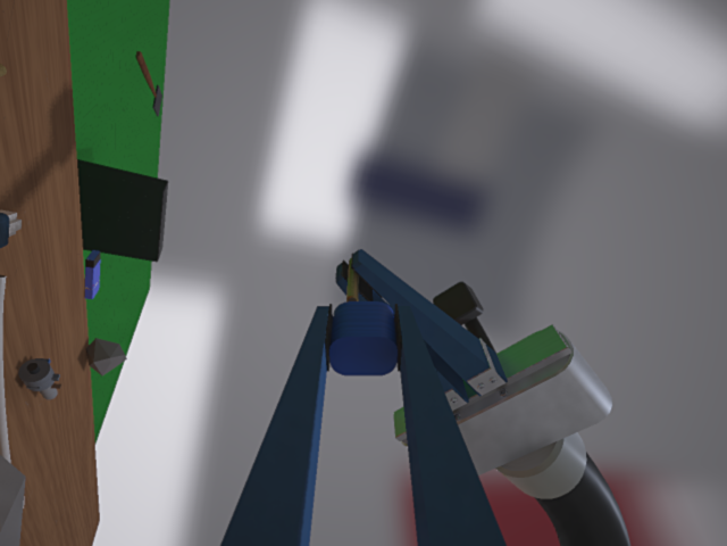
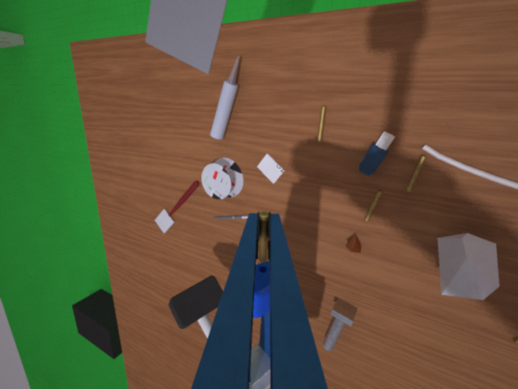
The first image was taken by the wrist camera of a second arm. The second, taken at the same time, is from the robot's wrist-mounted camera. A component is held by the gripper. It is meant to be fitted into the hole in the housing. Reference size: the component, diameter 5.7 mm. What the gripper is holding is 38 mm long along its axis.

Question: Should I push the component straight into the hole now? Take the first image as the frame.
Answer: Yes. It's lined up and straight, so slide it straight in.
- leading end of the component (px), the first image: (352, 301)
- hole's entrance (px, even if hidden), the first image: (351, 312)
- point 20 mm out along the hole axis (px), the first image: (352, 287)
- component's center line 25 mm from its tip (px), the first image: (353, 273)
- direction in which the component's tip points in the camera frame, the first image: [0.00, 0.53, -0.85]
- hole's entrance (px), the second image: (262, 269)
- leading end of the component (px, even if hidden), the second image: (263, 260)
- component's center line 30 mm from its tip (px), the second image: (263, 224)
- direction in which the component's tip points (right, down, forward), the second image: [-0.01, 0.84, 0.54]
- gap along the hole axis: 8.6 mm
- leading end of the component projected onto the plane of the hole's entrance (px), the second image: (262, 269)
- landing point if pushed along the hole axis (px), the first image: (351, 312)
